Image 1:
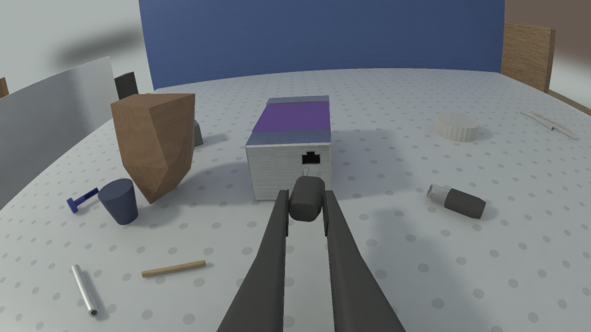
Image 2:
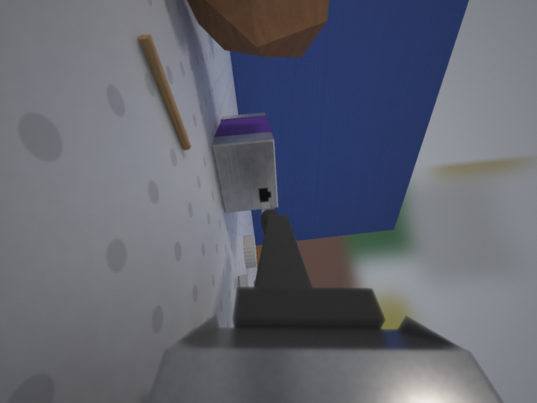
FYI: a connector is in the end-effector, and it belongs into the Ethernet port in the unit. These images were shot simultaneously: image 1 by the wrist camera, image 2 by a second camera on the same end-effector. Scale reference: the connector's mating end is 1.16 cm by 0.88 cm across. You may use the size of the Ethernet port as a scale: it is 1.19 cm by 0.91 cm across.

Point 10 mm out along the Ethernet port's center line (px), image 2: (264, 201)

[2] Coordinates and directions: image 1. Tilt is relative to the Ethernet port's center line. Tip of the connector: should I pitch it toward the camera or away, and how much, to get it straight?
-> Toward, 6°

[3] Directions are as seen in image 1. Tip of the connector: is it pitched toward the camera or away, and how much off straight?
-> Away, 6°
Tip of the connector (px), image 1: (313, 174)
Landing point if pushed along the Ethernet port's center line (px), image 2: (263, 197)
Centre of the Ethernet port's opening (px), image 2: (263, 195)
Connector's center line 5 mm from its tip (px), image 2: (267, 213)
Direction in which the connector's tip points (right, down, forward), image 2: [-0.19, -0.42, 0.89]
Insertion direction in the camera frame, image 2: [-0.09, -0.50, 0.86]
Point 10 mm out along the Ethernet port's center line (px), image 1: (310, 166)
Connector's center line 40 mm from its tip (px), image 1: (304, 209)

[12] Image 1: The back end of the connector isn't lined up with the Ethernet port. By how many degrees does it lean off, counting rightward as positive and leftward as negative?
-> -5°

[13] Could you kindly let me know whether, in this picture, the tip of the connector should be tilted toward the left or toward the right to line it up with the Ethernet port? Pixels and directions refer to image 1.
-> The tip should be tilted toward the left.
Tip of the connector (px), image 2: (265, 210)
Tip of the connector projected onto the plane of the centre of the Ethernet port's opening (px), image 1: (314, 159)
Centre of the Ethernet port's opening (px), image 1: (311, 159)
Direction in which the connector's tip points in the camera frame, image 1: [0.16, -0.39, 0.91]

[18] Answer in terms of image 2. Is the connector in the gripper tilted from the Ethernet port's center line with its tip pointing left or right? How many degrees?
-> Left, 6 degrees

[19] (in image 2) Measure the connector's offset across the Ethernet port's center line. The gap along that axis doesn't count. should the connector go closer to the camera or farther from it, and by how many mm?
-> closer to the camera, 2.0 mm

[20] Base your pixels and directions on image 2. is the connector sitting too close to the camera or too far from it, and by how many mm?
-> too far from the camera, 2.0 mm
